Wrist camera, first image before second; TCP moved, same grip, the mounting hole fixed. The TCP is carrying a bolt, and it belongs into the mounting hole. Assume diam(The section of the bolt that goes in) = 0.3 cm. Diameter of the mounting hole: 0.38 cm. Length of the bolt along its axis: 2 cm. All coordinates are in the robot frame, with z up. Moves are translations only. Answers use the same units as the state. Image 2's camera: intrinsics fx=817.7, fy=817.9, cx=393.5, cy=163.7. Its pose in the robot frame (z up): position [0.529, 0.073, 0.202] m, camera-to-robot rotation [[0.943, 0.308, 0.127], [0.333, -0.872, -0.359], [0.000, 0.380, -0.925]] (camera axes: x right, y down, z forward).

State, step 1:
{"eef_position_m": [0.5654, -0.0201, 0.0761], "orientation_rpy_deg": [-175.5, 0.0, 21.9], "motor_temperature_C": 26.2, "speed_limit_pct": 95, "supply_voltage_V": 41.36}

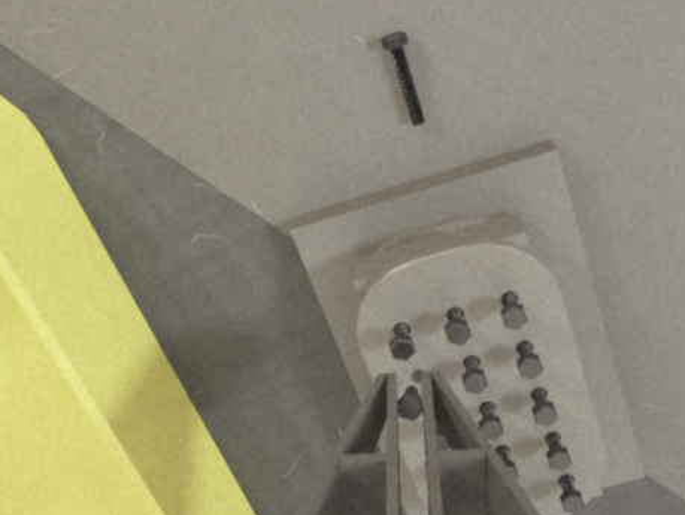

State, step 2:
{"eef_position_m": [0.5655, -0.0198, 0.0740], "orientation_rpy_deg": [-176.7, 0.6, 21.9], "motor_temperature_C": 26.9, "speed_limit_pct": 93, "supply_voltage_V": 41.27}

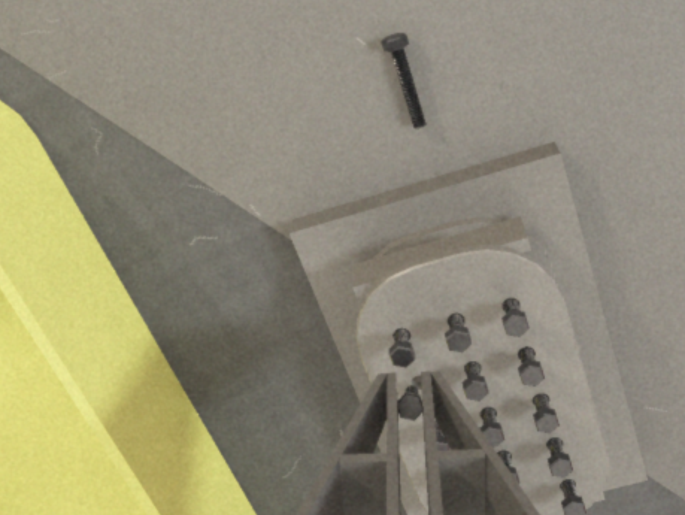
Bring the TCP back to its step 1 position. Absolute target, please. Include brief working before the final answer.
Now at [0.5655, -0.0198, 0.0740]
Move by [-0.0001, -0.0003, 0.0021]
x: 0.5655 - 0.0001 = 0.5654
y: -0.0198 - 0.0003 = -0.0201
z: 0.0740 + 0.0021 = 0.0761
So: [0.5654, -0.0201, 0.0761]
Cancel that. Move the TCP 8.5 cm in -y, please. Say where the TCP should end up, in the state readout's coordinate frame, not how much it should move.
[0.5655, -0.1048, 0.0740]
